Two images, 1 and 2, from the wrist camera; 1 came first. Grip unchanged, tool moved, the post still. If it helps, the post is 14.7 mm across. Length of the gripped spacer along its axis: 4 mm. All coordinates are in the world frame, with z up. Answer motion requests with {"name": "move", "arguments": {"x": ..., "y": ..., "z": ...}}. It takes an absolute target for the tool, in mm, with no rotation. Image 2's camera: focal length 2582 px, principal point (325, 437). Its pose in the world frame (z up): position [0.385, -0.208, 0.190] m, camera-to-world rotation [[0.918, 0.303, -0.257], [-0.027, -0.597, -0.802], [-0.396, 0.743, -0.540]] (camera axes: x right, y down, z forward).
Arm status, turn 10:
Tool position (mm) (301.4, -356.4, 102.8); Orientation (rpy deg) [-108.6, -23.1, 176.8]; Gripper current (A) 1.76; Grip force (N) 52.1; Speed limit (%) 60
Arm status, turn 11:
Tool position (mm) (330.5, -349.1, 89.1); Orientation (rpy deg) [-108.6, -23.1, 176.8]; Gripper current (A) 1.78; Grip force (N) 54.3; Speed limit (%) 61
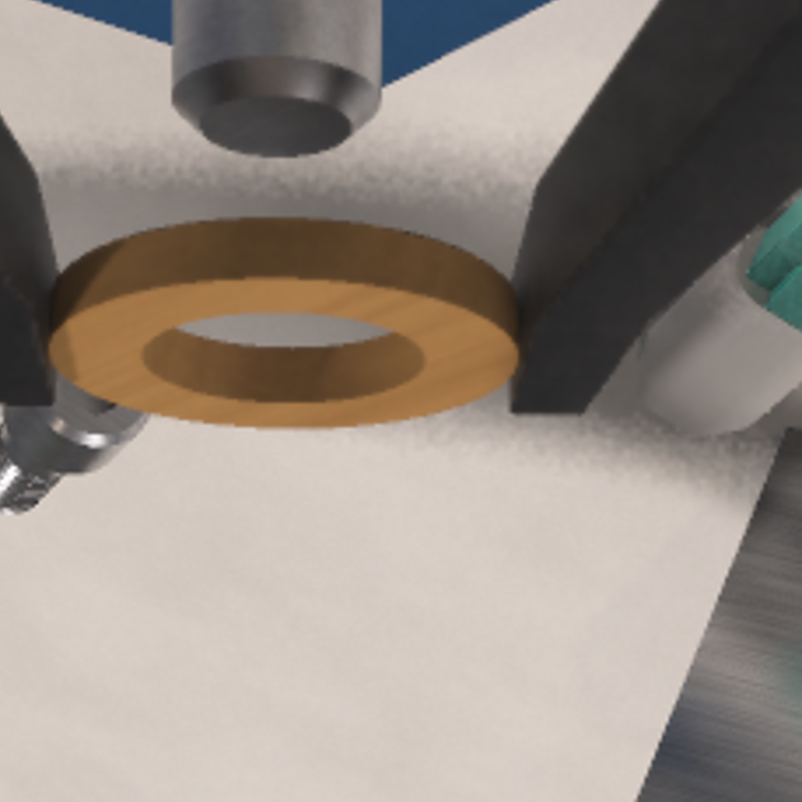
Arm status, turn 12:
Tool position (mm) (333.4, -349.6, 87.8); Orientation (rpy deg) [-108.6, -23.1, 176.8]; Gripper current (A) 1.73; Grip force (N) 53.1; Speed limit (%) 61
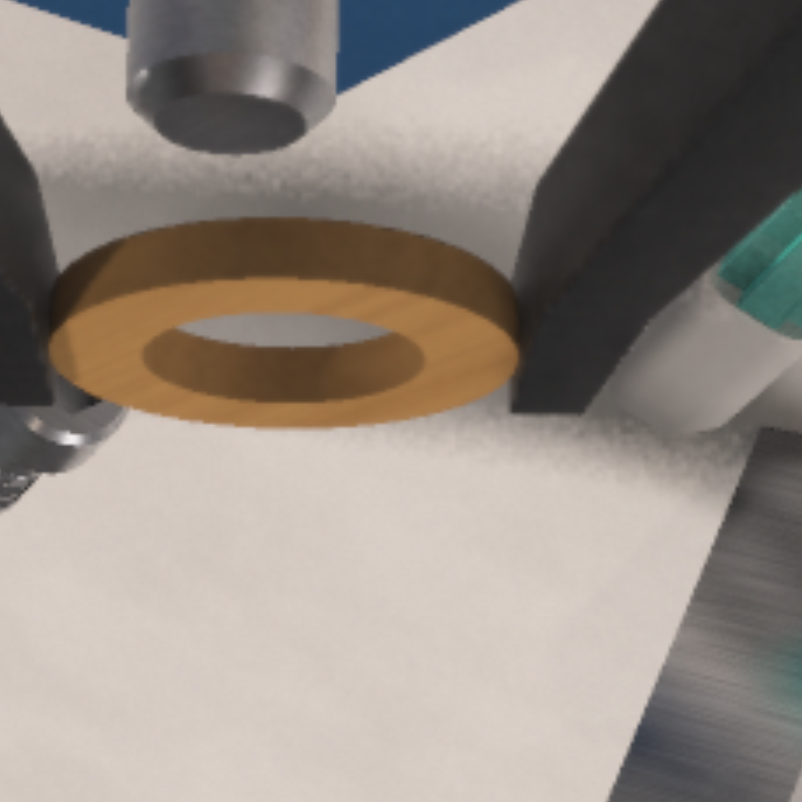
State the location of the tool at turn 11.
(330.5, -349.1, 89.1)
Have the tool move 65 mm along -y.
{"name": "move", "arguments": {"x": 333.4, "y": -414.6, "z": 87.8}}
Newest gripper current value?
1.73 A
